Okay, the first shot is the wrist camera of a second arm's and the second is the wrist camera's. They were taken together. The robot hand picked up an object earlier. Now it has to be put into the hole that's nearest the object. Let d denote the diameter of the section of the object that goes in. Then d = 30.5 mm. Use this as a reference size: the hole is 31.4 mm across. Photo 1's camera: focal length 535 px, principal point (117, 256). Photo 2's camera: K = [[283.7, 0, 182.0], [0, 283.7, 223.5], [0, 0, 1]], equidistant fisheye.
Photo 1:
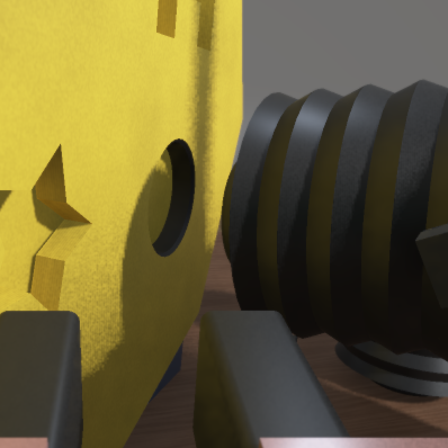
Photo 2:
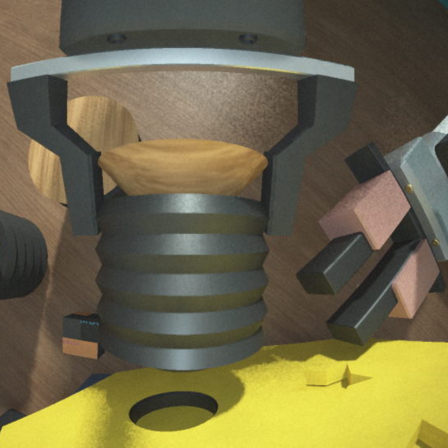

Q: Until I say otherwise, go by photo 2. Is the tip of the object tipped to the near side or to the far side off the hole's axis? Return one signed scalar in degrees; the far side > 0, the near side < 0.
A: 7

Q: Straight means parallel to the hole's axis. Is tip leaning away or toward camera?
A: away

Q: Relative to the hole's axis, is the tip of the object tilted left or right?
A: Left

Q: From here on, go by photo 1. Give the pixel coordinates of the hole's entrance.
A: (173, 198)

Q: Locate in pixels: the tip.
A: (245, 213)

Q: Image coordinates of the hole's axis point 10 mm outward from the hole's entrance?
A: (207, 203)

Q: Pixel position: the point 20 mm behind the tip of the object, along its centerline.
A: (326, 216)

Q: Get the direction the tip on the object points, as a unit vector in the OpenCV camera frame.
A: [-0.82, -0.09, 0.57]

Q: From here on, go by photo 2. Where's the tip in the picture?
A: (181, 354)

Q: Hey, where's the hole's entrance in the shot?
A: (173, 408)

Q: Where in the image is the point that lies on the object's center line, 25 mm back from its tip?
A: (182, 286)

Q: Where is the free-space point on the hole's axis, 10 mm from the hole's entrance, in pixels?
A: (170, 386)

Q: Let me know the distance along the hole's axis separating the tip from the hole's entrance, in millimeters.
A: 22.1

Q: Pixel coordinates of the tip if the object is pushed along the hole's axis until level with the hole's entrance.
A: (188, 407)

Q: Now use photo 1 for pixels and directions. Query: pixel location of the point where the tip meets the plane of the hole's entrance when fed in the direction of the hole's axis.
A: (165, 202)

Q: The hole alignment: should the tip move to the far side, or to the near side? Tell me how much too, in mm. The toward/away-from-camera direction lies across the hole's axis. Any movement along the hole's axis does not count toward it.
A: 5.4 mm to the far side

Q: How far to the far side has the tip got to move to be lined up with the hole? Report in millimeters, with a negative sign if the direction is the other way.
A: 5.4
